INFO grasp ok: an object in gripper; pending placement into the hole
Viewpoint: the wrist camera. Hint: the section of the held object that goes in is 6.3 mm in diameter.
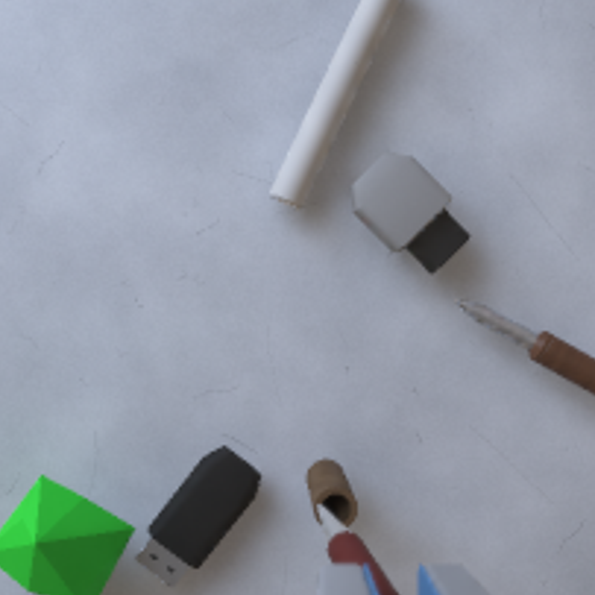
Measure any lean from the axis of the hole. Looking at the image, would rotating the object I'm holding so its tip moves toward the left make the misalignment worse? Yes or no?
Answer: Yes

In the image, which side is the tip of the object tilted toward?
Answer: Left

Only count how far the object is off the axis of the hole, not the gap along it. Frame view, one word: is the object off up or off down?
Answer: up

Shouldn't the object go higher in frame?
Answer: No

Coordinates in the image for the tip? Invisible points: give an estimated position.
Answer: [319, 506]

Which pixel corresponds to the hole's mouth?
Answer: [335, 509]

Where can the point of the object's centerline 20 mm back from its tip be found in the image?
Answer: [332, 527]

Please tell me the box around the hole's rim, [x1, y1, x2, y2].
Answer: [320, 493, 351, 524]

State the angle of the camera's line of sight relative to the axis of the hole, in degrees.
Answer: 13

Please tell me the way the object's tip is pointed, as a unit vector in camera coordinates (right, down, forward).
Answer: [-0.08, -0.16, 0.98]

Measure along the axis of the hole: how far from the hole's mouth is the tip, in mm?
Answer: Hard to tell from nearly end-on: probably 0 to 27 mm. A look from the side would settle it.

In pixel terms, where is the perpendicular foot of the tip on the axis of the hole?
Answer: [341, 526]

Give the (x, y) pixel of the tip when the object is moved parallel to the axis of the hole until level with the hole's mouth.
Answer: [315, 490]
